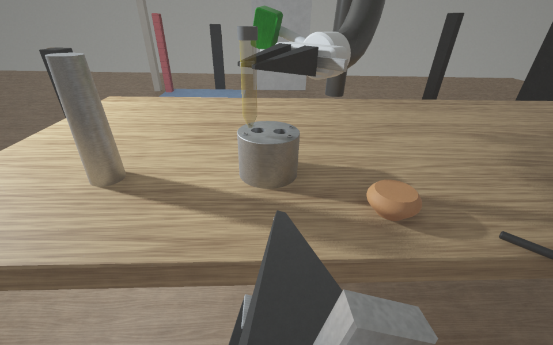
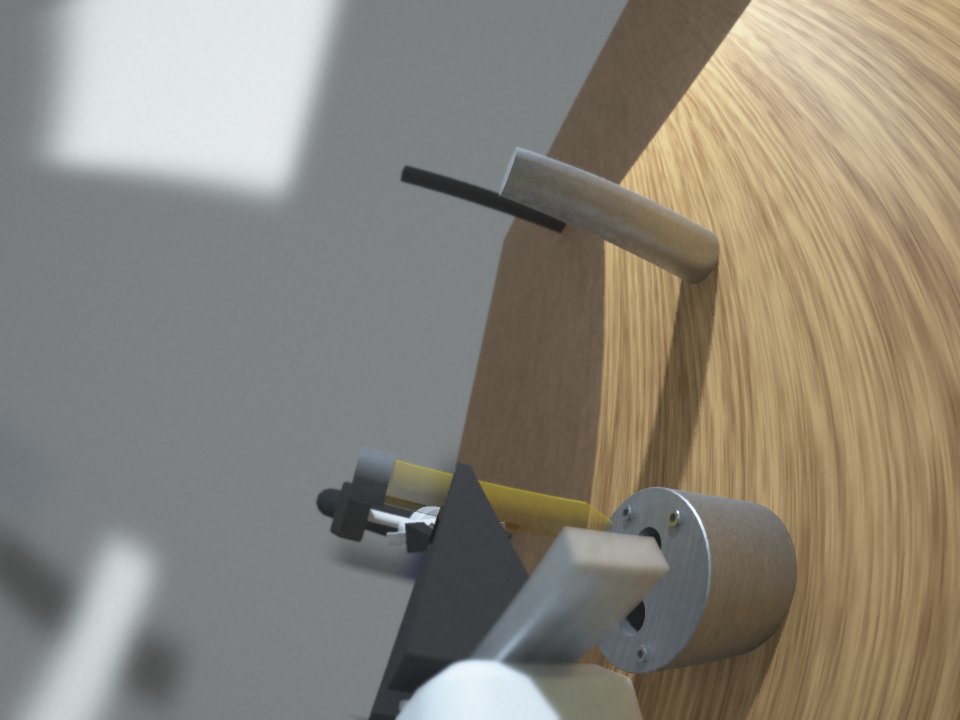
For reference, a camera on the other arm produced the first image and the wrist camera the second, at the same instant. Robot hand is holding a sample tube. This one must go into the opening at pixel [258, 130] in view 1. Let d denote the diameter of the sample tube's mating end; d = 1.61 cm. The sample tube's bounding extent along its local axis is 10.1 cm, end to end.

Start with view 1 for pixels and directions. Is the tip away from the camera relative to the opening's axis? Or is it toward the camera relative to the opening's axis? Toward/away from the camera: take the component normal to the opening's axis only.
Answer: toward
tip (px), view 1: (250, 127)
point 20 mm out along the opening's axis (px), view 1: (257, 114)
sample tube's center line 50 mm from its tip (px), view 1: (249, 82)
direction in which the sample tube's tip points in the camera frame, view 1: [-0.02, 0.86, 0.50]
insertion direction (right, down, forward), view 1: [-0.02, 0.86, 0.50]
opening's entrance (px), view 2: (646, 548)
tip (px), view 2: (610, 526)
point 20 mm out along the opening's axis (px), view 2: (604, 544)
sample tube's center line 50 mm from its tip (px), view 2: (496, 506)
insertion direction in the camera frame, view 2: [0.95, 0.28, 0.15]
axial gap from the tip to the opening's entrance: 8.7 mm
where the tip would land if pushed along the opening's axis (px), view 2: (627, 528)
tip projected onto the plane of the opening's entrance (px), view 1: (250, 134)
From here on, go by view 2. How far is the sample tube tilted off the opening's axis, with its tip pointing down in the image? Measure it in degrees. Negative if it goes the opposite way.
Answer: 0
